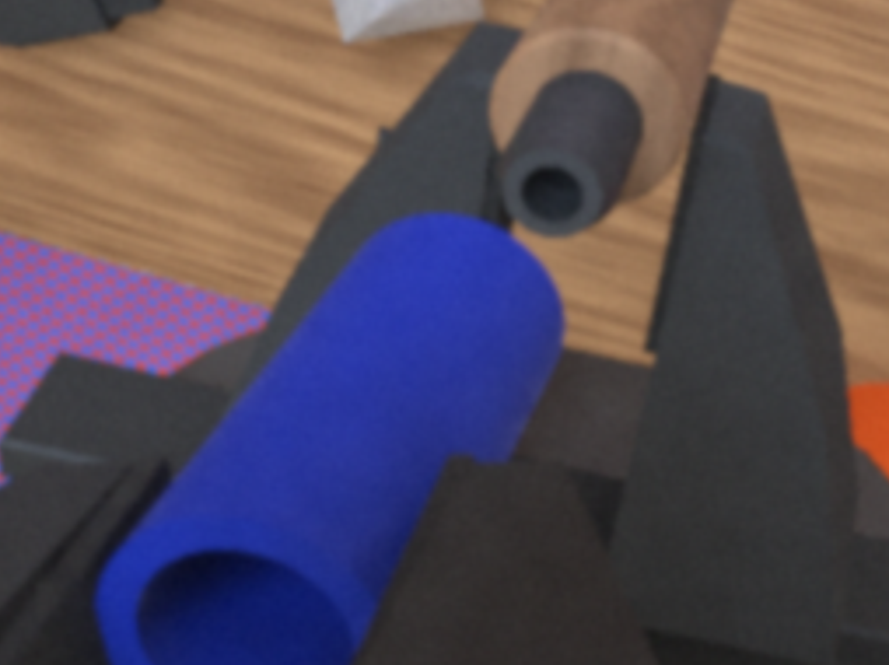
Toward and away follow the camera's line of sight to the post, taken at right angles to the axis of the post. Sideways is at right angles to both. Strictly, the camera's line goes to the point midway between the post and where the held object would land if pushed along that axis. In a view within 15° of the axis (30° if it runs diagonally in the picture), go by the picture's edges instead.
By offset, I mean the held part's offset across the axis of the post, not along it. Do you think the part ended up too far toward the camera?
Yes

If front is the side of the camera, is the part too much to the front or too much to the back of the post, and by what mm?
Too much to the front, 2.9 mm.

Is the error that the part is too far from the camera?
No

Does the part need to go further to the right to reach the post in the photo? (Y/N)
Y

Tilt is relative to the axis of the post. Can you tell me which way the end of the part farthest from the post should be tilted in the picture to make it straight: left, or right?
Right

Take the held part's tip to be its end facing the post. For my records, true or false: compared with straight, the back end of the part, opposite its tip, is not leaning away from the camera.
False

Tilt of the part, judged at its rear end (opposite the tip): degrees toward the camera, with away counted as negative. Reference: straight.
-2°
